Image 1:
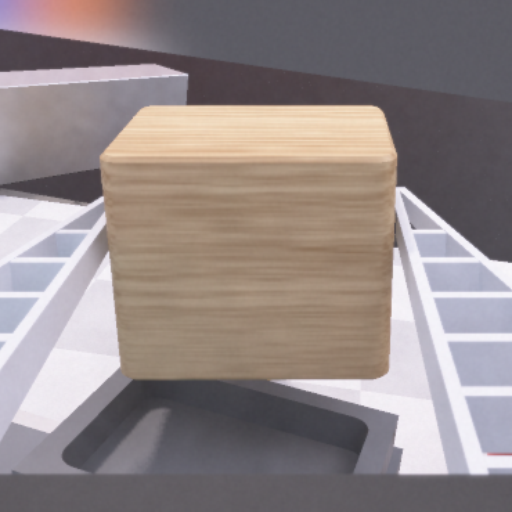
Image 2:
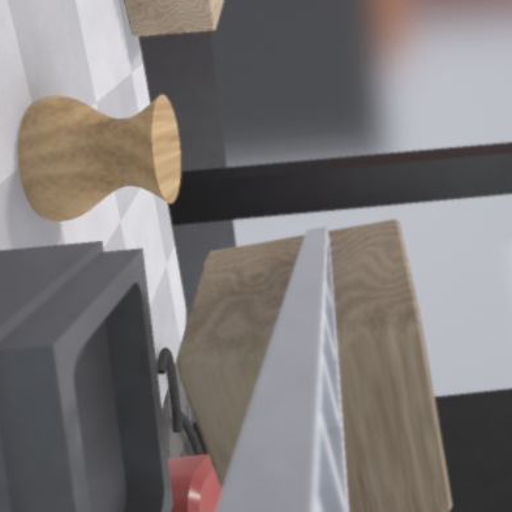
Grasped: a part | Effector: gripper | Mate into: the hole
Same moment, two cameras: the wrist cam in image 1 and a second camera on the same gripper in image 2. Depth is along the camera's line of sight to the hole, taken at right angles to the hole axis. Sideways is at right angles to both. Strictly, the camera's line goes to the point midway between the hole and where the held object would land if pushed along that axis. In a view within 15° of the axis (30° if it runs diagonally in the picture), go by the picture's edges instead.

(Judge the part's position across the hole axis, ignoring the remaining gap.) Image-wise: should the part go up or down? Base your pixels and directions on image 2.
Down
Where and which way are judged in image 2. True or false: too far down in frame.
False
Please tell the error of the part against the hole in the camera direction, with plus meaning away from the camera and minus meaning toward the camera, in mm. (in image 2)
+14 mm
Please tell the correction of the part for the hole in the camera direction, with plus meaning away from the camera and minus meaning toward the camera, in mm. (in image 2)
-14 mm
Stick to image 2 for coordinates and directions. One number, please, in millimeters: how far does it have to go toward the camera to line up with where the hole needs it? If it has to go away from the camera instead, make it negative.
+14 mm
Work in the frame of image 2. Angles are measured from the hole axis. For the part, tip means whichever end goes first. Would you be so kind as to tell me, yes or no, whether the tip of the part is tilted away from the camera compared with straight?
Yes
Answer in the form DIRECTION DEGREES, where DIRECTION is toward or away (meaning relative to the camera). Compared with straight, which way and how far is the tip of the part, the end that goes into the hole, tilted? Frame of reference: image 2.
away 6
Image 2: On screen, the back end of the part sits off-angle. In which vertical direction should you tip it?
Down
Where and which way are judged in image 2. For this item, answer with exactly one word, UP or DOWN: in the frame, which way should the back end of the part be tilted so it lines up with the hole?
DOWN
